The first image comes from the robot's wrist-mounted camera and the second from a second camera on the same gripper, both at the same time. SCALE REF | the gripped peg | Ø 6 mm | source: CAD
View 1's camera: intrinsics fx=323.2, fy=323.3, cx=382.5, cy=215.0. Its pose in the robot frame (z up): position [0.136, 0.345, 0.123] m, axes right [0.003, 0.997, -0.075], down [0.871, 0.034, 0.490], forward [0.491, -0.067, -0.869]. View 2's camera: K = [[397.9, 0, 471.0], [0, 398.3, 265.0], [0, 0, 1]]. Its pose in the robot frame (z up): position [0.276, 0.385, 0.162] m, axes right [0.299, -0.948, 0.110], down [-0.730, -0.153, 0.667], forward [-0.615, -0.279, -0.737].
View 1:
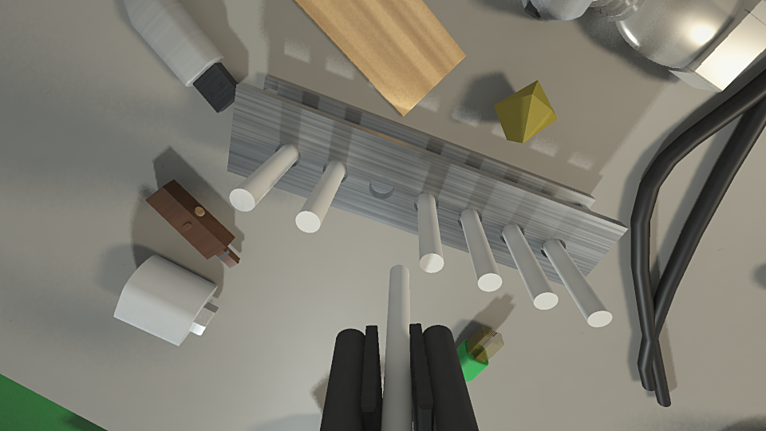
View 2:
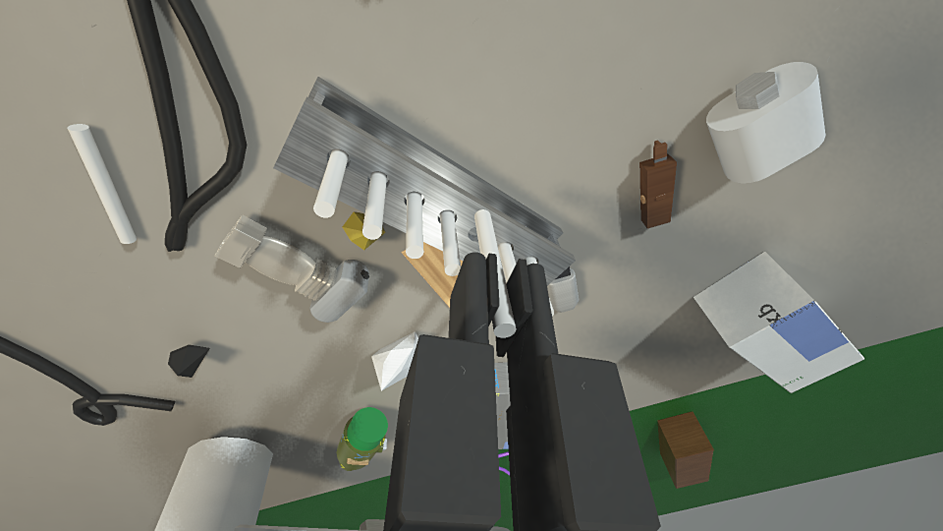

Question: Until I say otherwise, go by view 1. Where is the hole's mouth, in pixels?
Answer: [381, 188]

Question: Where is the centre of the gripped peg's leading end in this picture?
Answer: [399, 272]

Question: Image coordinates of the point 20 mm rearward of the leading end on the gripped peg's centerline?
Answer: [398, 322]

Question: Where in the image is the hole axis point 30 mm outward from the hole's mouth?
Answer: [371, 238]

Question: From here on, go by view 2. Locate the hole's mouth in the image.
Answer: [477, 234]

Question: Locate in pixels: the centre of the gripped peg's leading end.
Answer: [482, 216]

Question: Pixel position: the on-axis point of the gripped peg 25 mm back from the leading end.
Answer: [491, 261]

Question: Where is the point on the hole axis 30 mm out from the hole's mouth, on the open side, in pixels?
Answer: [486, 282]

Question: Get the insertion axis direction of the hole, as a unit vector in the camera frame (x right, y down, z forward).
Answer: [-0.11, -0.67, 0.74]

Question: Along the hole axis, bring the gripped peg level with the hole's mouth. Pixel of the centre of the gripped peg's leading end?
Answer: [476, 191]

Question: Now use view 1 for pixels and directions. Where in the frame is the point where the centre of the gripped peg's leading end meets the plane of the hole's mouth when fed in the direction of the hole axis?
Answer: [401, 240]

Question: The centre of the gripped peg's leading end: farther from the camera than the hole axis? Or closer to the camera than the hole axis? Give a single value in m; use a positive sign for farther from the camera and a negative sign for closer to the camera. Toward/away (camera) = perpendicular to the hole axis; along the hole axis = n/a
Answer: 0.0198

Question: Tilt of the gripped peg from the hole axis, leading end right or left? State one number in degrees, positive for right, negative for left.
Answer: -1

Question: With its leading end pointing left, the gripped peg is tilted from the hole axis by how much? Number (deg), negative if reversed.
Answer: 1
